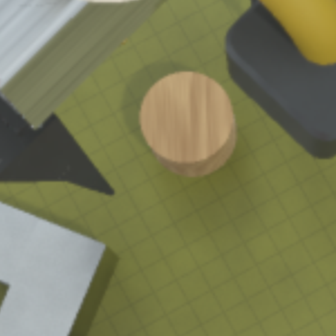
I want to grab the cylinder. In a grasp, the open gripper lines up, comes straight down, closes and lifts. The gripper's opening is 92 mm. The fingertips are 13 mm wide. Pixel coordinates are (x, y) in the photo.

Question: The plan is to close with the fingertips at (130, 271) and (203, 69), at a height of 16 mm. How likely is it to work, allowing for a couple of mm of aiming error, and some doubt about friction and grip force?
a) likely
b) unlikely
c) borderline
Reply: a
